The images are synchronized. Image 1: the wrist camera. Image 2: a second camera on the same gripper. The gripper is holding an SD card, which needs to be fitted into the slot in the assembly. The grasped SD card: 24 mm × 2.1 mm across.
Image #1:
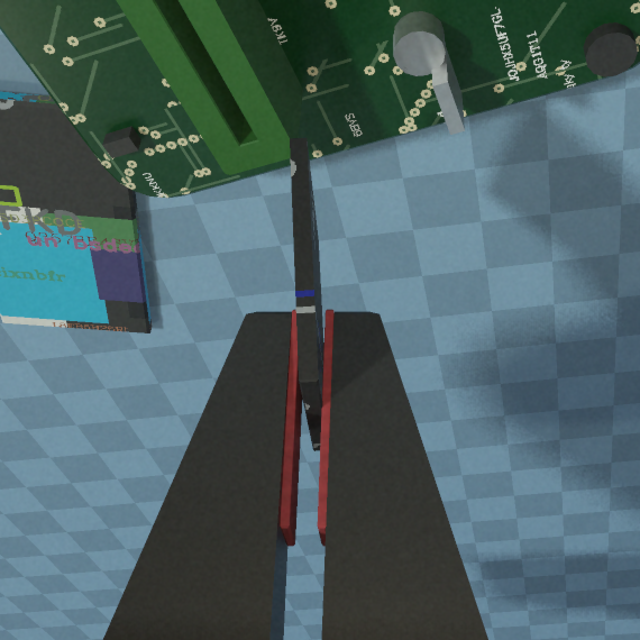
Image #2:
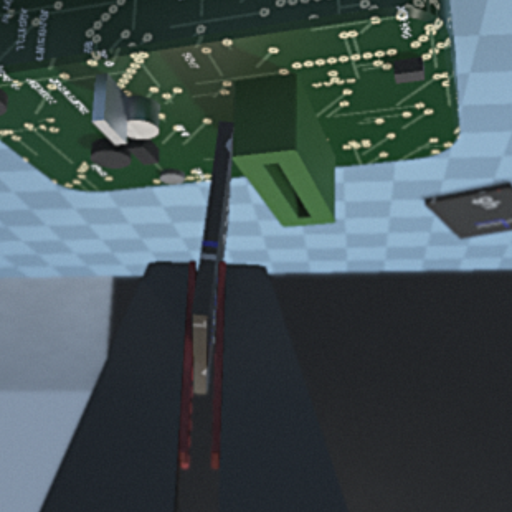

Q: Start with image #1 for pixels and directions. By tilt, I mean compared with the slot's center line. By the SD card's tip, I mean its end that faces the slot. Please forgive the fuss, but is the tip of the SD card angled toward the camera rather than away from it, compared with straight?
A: Yes
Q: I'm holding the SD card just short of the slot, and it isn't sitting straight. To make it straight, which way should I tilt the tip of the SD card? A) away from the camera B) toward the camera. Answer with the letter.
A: A
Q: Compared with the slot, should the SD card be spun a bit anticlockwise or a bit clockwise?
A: anticlockwise
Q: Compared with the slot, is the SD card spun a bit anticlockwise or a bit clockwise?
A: clockwise
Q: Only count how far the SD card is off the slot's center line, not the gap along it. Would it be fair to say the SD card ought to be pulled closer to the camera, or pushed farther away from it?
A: pulled
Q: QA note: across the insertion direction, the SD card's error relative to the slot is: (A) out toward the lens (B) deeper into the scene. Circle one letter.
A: B
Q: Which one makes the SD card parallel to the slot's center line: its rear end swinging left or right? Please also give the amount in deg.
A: Left, 7°
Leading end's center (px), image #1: (305, 192)
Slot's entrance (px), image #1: (205, 67)
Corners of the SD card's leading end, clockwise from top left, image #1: (289, 137), (306, 136), (318, 238), (304, 239)
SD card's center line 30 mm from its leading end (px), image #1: (314, 403)
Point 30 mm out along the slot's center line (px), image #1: (167, 241)
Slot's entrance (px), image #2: (288, 193)
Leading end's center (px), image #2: (224, 173)
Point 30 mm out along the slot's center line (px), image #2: (287, 359)
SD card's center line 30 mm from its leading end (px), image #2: (201, 345)
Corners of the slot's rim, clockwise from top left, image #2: (262, 165), (277, 163), (311, 217), (298, 218)
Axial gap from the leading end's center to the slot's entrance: 4.3 mm
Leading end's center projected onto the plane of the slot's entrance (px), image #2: (225, 149)
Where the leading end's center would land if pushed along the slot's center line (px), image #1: (307, 171)
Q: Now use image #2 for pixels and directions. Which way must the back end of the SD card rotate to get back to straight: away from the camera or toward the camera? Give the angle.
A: Away from the camera, 15°
